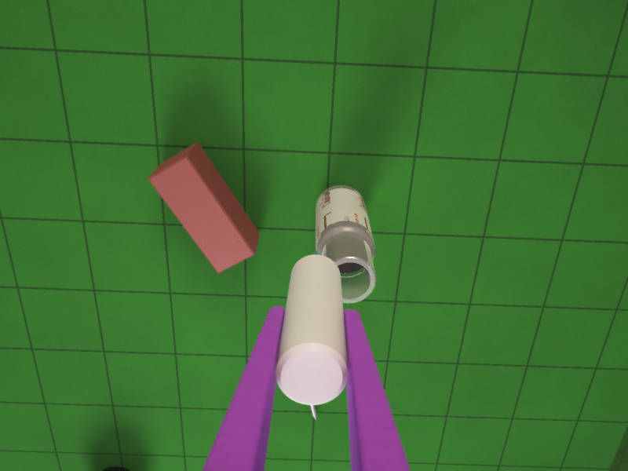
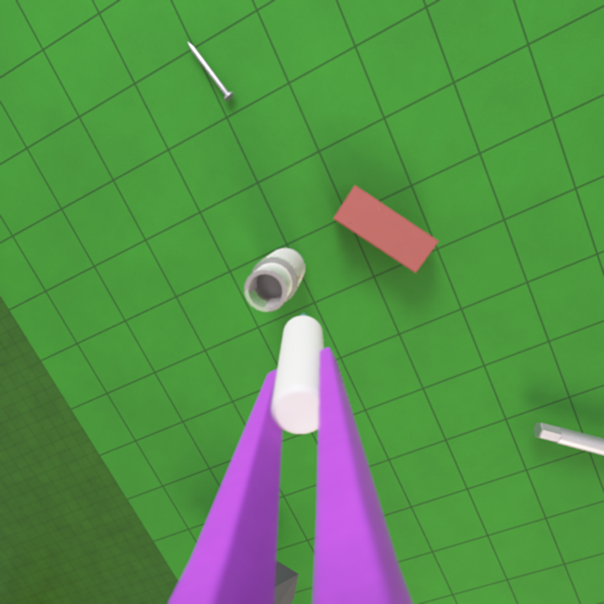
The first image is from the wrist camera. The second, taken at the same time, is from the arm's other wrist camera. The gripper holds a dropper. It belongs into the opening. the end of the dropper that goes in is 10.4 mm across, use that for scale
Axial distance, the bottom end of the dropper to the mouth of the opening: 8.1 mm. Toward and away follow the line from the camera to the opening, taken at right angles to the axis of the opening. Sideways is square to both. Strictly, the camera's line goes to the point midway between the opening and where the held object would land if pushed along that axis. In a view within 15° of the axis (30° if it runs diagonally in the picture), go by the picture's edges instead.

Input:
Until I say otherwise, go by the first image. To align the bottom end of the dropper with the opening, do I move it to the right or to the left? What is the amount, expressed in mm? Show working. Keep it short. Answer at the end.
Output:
Tip at (316, 254), opening at (349, 281)
Gap along the axis ≈ 8.1 mm
Pushed straight in, it lands at (316, 241)
Its miss has a component of 29.9 px to the left
Scale that way ≈ 3.21 px/mm
Offset = 29.9 / 3.21 = 9.3 mm
Answer: right, 9.3 mm
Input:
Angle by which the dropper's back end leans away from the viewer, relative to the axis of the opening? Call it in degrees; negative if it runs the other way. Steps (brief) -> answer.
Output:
If it were straight, the dropper would be seen about 27° from end-on
It's seen about 21° from end-on
Its back end leans 27 - 21 = 6° toward the viewer, so its tip points away from the viewer
Answer: -6
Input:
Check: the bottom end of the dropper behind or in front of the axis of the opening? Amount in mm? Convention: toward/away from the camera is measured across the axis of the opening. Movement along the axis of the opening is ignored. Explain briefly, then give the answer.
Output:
The first image: tip at (316, 254), opening at (349, 281)
The second image: tip at (303, 315), opening at (265, 291)
Let g be the gap along the axis, d the offset away from the first image's camera, and s the offset to the right in the first image
s ≈ -9.3 mm
In the first image it looks -8.9 mm out along the axis: 0.51 g + 0.86 d + 0.05 s = -8.9
In the second image it looks 16.7 mm across the axis (right is positive): -0.96 d - 0.28 s = 16.7
Solving: g = 8.2 mm, d = -14.7 mm
Answer: in front, 14.7 mm
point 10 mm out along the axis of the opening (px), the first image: (351, 297)
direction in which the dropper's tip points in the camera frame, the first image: [0.02, -0.32, 0.95]
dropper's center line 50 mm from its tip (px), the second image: (300, 385)
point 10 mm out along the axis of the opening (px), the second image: (260, 296)
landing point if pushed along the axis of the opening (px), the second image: (305, 310)
